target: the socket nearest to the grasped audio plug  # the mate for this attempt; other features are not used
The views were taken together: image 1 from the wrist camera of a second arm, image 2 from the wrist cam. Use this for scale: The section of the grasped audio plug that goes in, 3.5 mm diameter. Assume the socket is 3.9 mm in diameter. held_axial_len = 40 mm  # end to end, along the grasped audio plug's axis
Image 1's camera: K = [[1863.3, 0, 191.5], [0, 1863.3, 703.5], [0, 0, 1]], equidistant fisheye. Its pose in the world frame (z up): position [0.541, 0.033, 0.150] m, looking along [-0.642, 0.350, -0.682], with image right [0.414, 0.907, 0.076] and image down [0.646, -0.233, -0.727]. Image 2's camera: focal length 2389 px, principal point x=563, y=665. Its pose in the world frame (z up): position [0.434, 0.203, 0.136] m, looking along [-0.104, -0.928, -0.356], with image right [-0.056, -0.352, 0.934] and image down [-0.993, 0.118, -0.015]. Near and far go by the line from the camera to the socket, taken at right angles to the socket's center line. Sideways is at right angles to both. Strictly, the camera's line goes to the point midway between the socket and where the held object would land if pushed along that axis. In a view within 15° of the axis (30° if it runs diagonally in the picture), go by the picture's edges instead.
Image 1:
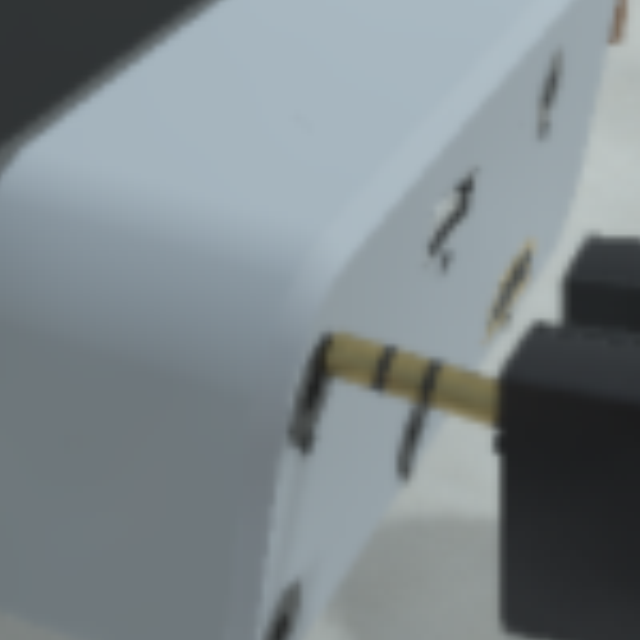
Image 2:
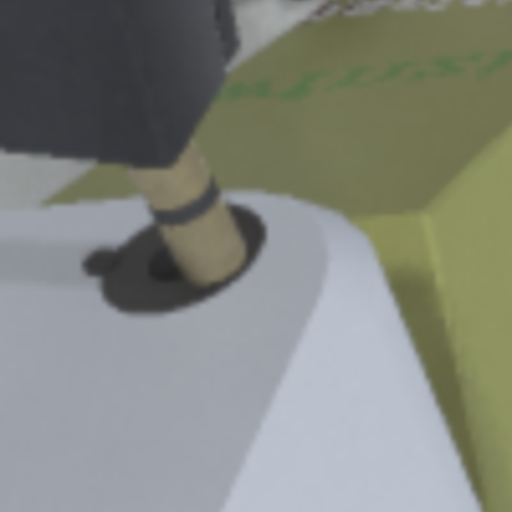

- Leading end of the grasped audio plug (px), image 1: x=327, y=351
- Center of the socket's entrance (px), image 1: x=313, y=390
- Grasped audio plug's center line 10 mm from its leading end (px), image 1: x=456, y=390
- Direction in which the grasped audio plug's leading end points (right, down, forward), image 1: [-0.92, -0.32, 0.24]
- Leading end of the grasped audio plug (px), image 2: x=218, y=269
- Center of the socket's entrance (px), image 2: x=182, y=258
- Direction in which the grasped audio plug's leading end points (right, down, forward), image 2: [0.28, 0.66, 0.70]
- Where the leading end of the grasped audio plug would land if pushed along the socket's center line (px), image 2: x=219, y=272
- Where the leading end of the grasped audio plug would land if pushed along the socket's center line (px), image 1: x=324, y=351
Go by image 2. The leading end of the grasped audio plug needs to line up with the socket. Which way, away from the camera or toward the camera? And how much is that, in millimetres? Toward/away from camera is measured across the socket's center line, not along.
Away, 3 mm
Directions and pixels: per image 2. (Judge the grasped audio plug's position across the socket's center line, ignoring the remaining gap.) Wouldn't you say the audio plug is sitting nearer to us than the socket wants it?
Yes
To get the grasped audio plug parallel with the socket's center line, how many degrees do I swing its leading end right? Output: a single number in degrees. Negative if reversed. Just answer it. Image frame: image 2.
-1
